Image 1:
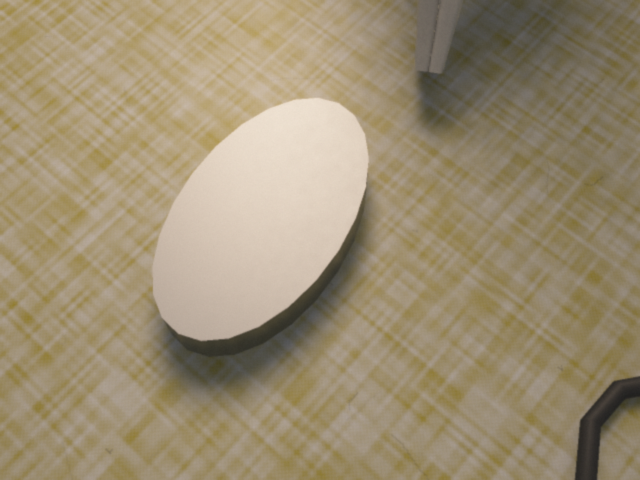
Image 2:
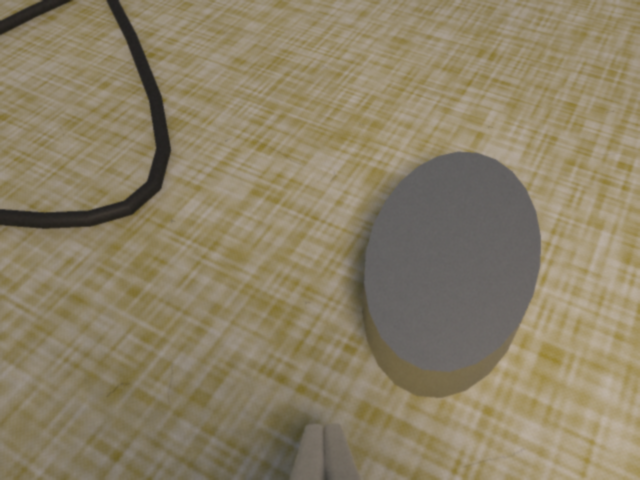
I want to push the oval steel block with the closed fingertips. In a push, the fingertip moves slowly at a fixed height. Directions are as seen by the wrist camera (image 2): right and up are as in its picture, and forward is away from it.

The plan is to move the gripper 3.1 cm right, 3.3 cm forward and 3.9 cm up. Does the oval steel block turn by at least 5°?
No

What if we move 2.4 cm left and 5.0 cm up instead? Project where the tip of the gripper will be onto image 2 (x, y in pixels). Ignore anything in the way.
[217, 249]
